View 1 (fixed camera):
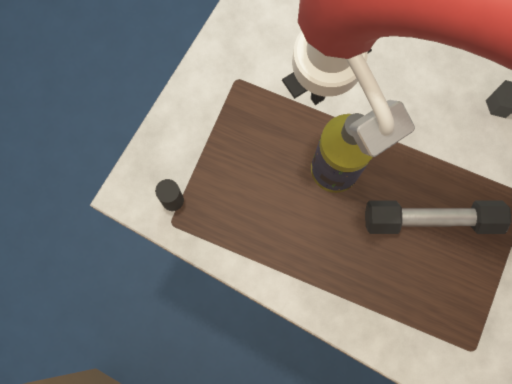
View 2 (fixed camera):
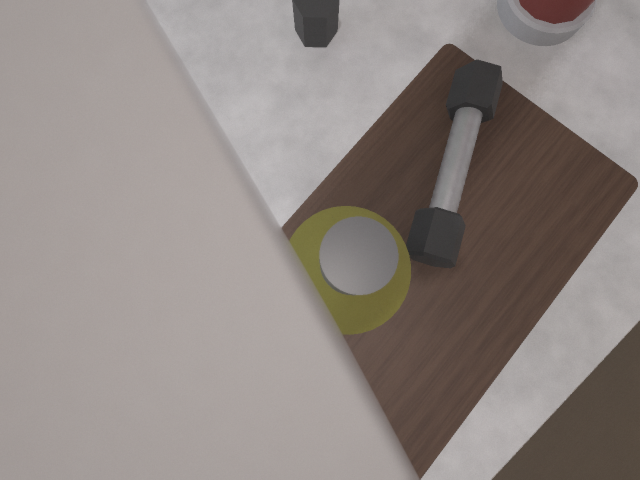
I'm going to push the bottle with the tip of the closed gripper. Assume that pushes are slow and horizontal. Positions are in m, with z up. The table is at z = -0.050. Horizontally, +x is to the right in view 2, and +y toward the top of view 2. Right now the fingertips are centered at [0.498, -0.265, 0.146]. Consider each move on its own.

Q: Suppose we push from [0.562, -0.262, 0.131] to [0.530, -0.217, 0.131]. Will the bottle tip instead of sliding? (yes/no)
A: yes

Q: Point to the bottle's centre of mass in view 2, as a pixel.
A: [340, 275]

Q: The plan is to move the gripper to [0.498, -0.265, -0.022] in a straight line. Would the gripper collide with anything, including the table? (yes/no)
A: yes
